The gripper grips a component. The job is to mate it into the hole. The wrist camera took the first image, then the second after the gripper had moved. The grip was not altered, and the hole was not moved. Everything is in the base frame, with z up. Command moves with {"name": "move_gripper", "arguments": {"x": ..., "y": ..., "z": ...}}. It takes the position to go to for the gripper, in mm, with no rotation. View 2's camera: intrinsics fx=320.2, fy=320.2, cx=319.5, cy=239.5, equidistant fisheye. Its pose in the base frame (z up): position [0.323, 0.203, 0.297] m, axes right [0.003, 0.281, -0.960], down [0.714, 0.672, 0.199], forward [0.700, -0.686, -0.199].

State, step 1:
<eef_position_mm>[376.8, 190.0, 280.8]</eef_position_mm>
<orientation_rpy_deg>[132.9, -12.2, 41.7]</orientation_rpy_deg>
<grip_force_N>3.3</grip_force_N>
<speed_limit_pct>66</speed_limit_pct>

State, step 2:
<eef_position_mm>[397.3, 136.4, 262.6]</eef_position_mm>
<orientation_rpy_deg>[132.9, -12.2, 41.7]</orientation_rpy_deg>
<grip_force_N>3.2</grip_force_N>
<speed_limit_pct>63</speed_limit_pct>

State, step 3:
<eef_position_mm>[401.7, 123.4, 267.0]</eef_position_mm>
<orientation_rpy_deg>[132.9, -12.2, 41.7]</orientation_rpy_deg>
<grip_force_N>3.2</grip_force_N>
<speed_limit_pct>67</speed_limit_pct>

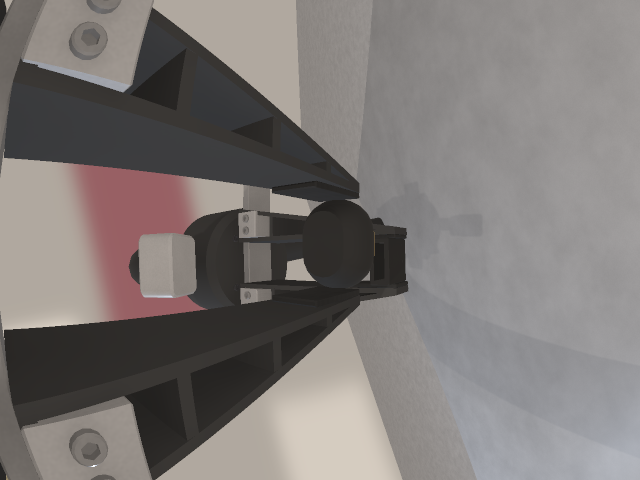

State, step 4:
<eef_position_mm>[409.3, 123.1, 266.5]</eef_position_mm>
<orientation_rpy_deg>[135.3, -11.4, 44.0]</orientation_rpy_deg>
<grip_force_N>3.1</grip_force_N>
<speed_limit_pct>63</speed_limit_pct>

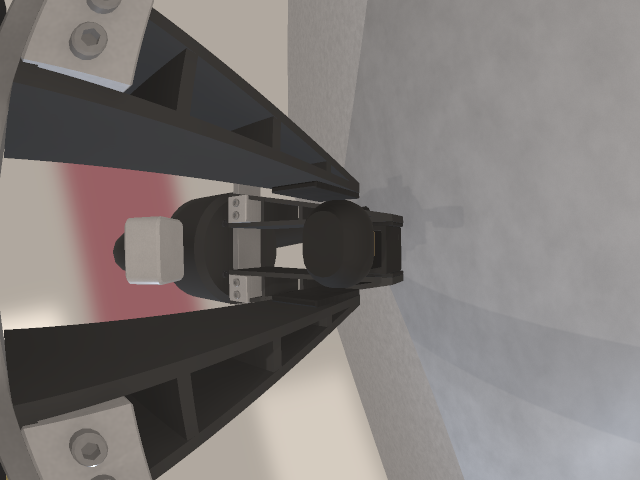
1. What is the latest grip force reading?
3.1 N
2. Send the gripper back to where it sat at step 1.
{"name": "move_gripper", "arguments": {"x": 376.8, "y": 190.0, "z": 280.8}}
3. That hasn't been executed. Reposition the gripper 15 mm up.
{"name": "move_gripper", "arguments": {"x": 409.3, "y": 123.1, "z": 281.5}}
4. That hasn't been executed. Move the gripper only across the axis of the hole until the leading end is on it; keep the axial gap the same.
{"name": "move_gripper", "arguments": {"x": 411.2, "y": 125.4, "z": 266.6}}
